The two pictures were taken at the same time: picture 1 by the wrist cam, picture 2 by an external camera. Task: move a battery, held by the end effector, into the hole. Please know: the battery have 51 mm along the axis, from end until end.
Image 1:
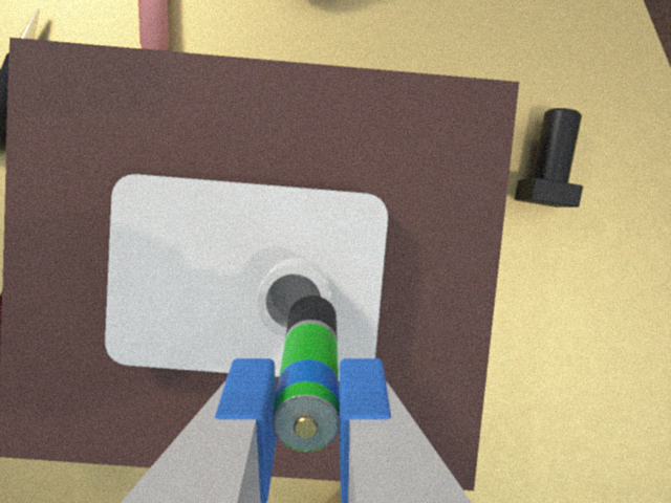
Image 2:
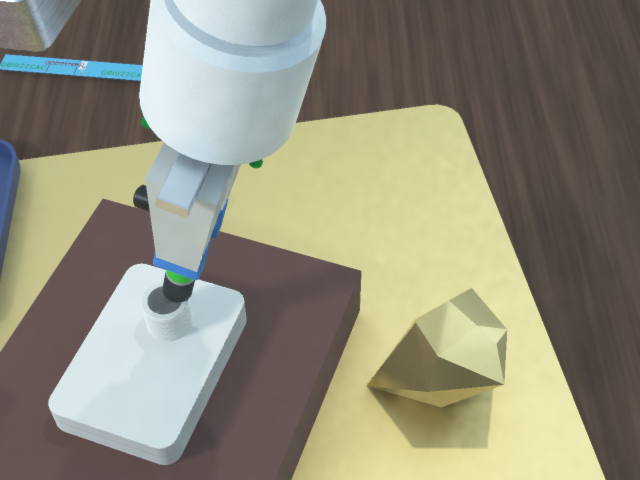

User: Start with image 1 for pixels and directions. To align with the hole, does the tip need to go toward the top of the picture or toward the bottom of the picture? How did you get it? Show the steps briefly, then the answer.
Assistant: Tip at (312, 316), hole at (293, 301)
Gap along the axis ≈ 1.8 mm
Pushed straight in, it lands at (312, 315)
Its miss has a component of 14.1 px toward the bottom of the picture
Scale that way ≈ 3.27 px/mm
Offset = 14.1 / 3.27 = 4.3 mm
So: Up
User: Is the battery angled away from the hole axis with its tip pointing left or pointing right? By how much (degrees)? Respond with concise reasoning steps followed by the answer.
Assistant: Tip at (312, 316)
50 mm back along its center line: (306, 424)
If it were straight, that would be at (308, 368)
The difference has a component of 3.2 px left
At about 4.86 px/mm, that's 3.2 / 4.86 = 0.7 mm
Its rear end leans asin(0.7 / 50) = 1° that way, so its tip points right
So: Right, 1 deg
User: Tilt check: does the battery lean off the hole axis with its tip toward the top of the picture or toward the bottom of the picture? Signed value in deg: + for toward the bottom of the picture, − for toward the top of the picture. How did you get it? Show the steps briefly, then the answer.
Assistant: Tip at (312, 316)
50 mm back along its center line: (306, 424)
If it were straight, that would be at (308, 368)
The difference has a component of 59.4 px toward the bottom of the picture
At about 4.72 px/mm, that's 59.4 / 4.72 = 12.6 mm
Its rear end leans asin(12.6 / 50) = 15° that way, so its tip points toward the top of the picture
So: -15
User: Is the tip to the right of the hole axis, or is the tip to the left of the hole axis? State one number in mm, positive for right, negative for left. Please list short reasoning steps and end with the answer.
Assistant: Tip at (312, 316), hole at (293, 301)
Gap along the axis ≈ 1.8 mm
Pushed straight in, it lands at (312, 315)
Its miss has a component of 19.1 px right
Scale that way ≈ 3.32 px/mm
Offset = 19.1 / 3.32 = 5.8 mm
So: 5.8
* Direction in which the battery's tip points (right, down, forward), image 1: [0.00, -0.34, 0.94]
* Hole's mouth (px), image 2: (165, 299)
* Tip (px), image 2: (177, 289)
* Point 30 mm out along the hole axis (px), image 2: (156, 261)
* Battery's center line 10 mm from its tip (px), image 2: (179, 279)
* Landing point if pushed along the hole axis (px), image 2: (177, 292)
